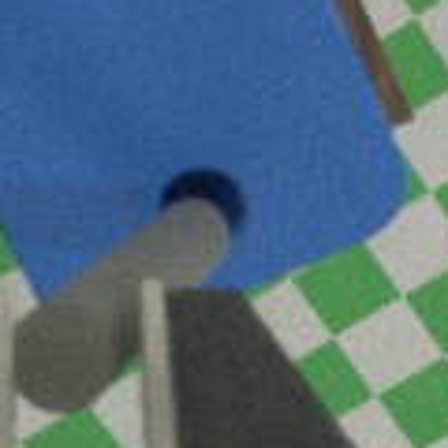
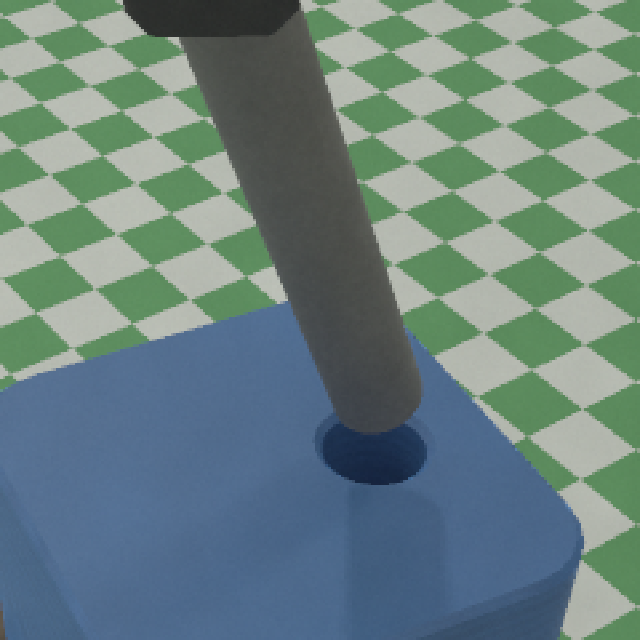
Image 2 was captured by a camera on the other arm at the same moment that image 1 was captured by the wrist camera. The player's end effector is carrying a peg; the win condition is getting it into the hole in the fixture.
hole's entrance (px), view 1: [200, 211]
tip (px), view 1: [192, 236]
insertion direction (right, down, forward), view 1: [-0.02, -0.28, 0.96]
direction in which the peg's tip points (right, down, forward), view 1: [0.21, 0.04, 0.98]
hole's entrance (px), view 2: [374, 443]
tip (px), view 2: [377, 394]
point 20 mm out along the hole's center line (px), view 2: [396, 260]
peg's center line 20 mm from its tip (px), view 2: [323, 248]
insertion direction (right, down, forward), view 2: [0.00, 0.66, 0.75]
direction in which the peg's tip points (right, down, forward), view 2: [0.32, 0.43, 0.85]
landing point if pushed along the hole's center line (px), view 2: [371, 453]
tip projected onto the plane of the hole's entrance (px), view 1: [188, 207]

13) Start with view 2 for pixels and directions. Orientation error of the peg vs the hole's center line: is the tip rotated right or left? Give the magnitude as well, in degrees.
16° right

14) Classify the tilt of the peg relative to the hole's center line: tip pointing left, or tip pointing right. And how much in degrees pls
16° right

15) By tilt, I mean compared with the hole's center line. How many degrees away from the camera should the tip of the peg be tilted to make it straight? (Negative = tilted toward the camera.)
-17°

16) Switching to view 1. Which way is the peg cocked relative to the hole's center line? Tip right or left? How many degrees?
10° right
